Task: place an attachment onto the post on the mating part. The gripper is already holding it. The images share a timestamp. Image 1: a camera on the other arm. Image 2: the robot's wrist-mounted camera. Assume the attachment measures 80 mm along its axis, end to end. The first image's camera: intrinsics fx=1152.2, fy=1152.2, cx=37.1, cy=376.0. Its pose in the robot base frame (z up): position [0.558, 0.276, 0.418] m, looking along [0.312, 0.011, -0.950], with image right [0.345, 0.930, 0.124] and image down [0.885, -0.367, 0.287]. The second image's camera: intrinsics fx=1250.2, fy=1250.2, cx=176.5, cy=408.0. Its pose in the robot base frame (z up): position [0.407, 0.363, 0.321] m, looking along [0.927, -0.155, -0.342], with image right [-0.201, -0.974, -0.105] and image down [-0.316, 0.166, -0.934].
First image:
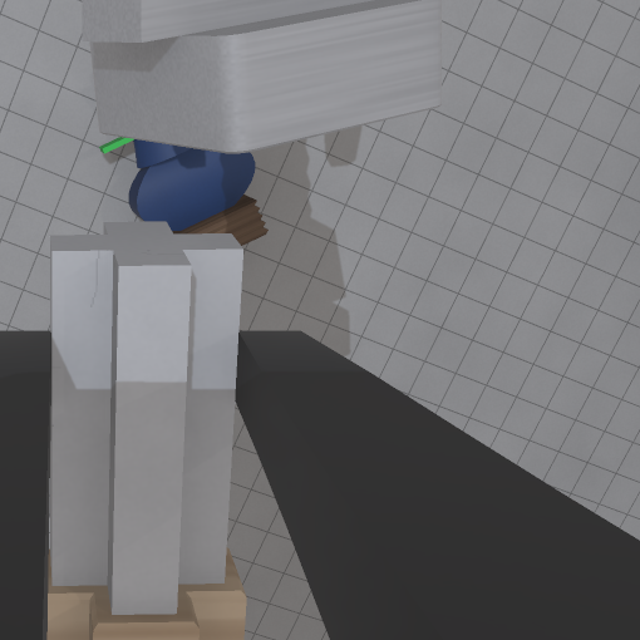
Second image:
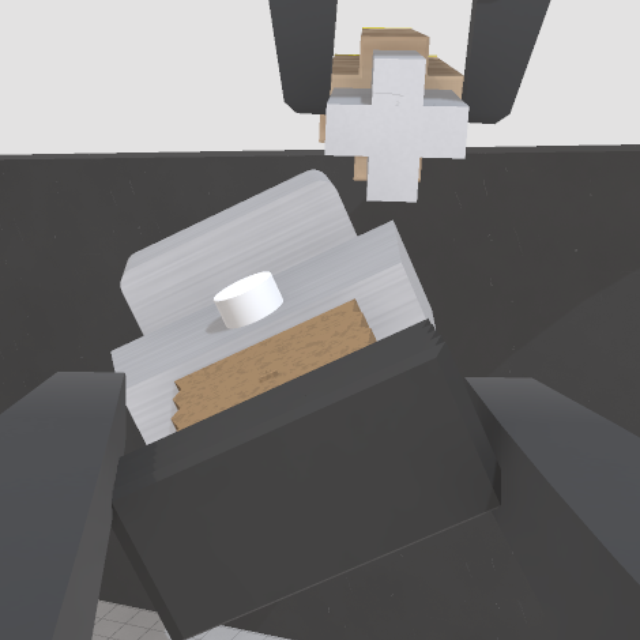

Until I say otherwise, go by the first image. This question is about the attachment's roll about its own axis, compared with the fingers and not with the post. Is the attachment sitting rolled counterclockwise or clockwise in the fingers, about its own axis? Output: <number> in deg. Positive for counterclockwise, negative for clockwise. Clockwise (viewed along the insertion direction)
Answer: 26
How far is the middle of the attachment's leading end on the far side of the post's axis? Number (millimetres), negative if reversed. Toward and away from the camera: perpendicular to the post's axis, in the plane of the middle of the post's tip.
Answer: 28.8
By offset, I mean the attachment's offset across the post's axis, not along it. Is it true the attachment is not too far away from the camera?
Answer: No
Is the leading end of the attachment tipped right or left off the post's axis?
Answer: Right
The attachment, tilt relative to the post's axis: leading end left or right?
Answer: Right
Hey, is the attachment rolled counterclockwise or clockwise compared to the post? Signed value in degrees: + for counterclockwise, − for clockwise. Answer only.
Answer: 26
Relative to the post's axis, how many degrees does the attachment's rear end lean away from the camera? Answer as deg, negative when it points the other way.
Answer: -2
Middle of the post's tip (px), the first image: (144, 242)
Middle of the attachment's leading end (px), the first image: (262, 119)
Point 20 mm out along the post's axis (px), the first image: (149, 59)
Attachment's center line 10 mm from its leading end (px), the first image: (258, 41)
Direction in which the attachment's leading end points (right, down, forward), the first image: [0.13, 0.93, 0.35]
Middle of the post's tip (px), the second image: (395, 131)
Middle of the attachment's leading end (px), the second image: (265, 310)
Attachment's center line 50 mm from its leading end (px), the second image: (285, 407)
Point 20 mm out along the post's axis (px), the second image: (398, 144)
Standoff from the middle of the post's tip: 10.0 mm
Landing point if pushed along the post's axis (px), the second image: (270, 295)
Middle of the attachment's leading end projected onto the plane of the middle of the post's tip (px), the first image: (258, 195)
